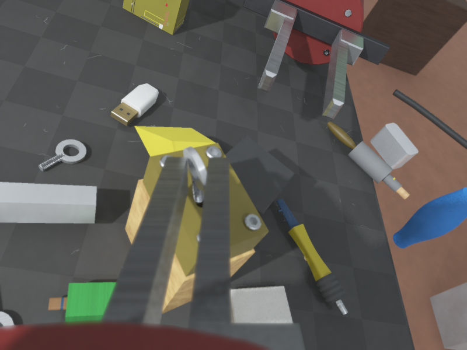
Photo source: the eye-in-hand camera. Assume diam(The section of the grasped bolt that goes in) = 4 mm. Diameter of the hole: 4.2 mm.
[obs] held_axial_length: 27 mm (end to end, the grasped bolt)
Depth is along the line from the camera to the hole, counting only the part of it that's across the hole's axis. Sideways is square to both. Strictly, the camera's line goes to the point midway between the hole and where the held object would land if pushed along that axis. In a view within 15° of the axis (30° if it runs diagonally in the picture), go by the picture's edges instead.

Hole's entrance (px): [200, 202]
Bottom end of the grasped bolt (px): [198, 198]
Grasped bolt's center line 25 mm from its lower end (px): [195, 157]
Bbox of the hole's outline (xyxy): [195, 198, 206, 207]
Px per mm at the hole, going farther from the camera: 2.1
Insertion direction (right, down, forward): [-0.34, 0.56, 0.76]

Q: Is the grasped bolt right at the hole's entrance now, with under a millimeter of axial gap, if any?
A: Yes
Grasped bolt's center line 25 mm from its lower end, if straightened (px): [219, 160]
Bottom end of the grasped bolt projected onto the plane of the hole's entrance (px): [198, 199]

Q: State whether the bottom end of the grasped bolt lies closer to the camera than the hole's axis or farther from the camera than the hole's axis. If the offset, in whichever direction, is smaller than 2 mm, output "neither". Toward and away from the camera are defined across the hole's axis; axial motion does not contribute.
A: neither
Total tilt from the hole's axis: 19°
